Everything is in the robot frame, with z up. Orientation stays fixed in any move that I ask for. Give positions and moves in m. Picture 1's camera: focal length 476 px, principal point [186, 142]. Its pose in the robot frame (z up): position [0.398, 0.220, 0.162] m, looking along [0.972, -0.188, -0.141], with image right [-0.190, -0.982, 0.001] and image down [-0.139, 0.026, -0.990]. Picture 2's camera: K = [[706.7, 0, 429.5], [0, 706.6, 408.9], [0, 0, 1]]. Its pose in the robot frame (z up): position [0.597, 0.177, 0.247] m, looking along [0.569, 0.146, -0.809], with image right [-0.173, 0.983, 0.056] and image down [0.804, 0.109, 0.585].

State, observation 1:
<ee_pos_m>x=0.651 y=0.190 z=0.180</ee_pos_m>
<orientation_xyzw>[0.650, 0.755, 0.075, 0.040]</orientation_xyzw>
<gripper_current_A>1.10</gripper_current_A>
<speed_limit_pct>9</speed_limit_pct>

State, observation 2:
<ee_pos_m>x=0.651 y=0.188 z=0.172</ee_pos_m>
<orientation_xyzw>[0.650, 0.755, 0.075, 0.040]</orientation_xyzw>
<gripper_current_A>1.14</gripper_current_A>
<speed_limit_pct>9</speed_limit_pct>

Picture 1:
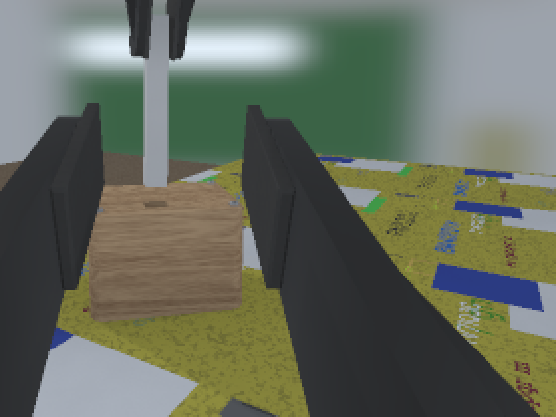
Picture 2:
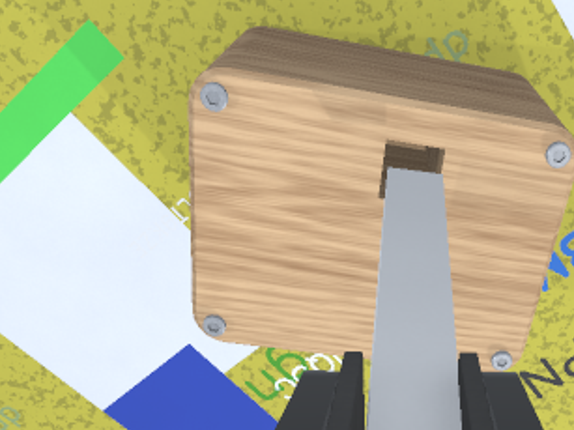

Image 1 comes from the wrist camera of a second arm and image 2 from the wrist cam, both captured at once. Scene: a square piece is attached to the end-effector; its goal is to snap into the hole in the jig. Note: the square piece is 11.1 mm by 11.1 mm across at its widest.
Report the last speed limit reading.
9%
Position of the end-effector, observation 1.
x=0.651 y=0.190 z=0.180
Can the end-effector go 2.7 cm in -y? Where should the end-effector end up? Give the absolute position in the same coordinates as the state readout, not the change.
x=0.651 y=0.161 z=0.172
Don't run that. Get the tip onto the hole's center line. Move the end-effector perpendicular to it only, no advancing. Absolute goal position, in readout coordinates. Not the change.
x=0.649 y=0.188 z=0.172
